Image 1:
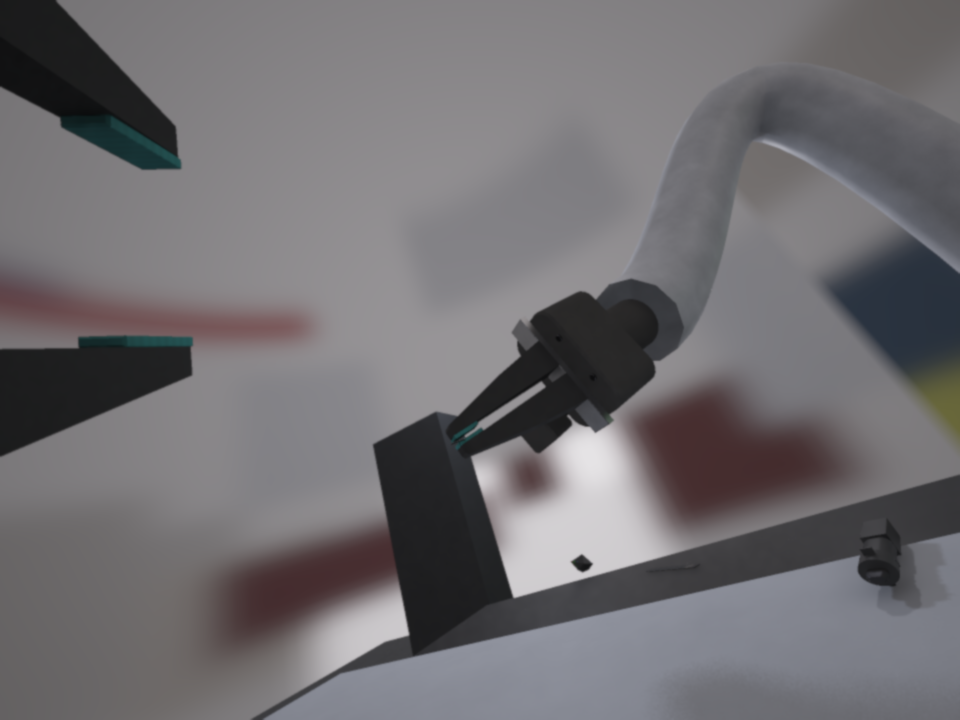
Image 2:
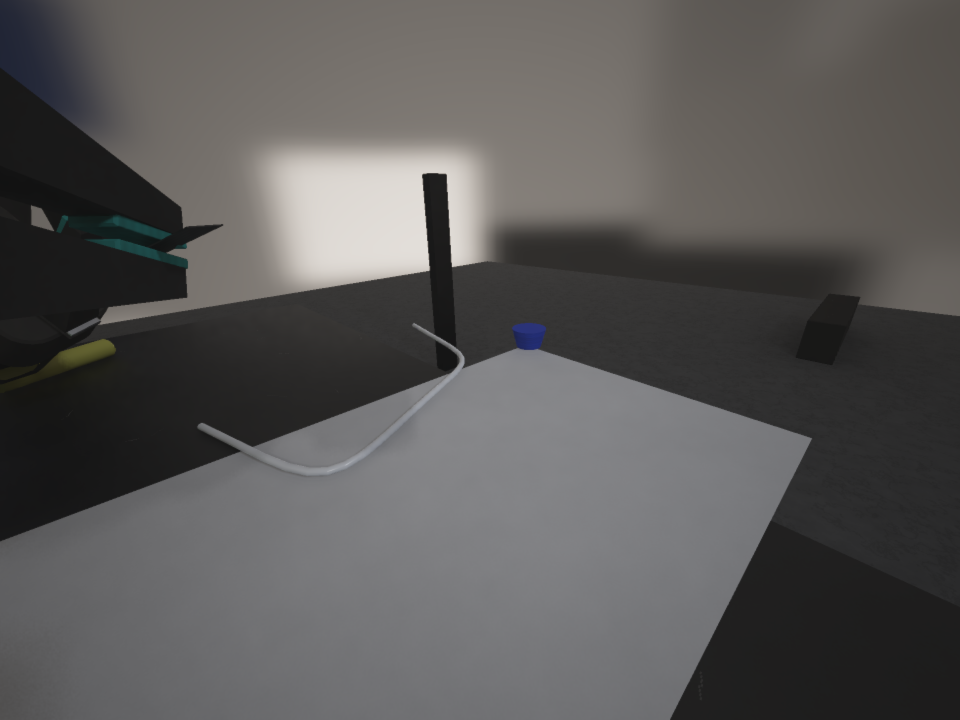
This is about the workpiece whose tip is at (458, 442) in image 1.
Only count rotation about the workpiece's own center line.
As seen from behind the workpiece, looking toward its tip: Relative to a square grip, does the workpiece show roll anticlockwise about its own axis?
yes
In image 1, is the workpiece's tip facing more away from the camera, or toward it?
toward
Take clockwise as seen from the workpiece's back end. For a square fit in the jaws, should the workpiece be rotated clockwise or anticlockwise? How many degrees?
19.0° clockwise
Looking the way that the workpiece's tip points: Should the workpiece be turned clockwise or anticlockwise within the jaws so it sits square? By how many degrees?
19.0° clockwise
